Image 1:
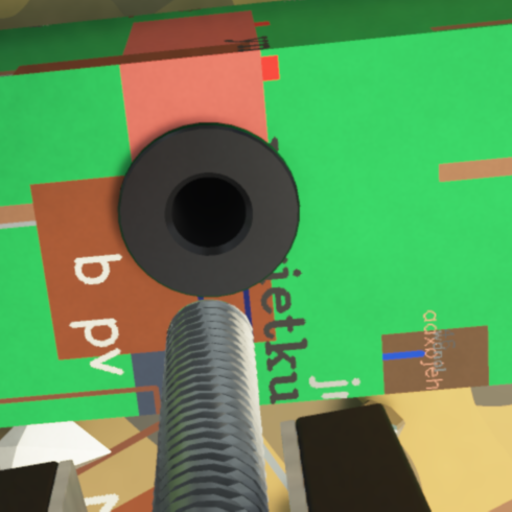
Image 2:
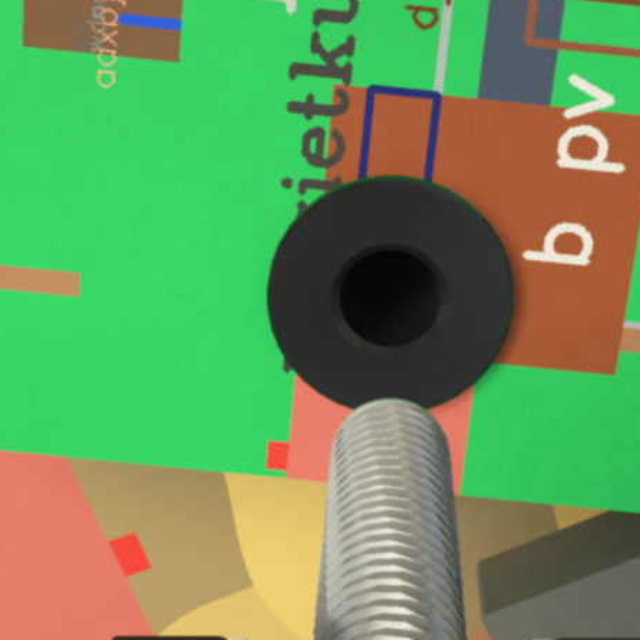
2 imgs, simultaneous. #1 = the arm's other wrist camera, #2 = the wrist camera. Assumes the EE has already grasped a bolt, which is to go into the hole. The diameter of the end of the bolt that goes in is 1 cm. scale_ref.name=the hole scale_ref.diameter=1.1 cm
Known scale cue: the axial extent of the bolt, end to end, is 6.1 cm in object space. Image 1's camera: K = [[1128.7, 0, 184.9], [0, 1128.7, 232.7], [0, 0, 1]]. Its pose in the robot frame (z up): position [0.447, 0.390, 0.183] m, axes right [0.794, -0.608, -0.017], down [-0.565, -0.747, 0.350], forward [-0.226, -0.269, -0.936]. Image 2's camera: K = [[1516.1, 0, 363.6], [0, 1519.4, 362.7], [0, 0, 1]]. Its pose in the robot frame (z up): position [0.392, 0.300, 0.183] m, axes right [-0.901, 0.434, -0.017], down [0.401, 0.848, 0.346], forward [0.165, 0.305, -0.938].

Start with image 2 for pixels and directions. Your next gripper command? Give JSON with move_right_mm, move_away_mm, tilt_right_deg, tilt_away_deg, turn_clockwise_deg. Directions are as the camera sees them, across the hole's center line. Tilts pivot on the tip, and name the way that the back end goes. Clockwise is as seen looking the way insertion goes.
{"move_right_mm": -0.1, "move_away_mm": 0.2, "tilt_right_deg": 0, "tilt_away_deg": 0, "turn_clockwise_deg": 0}
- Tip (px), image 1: [209, 337]
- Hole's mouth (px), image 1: [208, 214]
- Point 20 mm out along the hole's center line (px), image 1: [209, 266]
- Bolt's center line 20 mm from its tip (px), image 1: [210, 427]
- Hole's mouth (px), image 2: [390, 301]
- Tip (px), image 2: [390, 451]
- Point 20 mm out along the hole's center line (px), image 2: [389, 366]
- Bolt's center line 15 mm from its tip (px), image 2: [390, 533]
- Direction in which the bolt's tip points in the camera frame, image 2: [0.02, -0.35, 0.94]
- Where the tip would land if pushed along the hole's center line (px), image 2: [390, 300]
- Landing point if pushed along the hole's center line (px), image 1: [208, 215]
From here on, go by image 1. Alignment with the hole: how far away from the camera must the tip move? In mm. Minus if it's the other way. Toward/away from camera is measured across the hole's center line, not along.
-0.2
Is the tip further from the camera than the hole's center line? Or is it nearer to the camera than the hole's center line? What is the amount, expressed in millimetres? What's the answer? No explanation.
Further, 0.2 mm
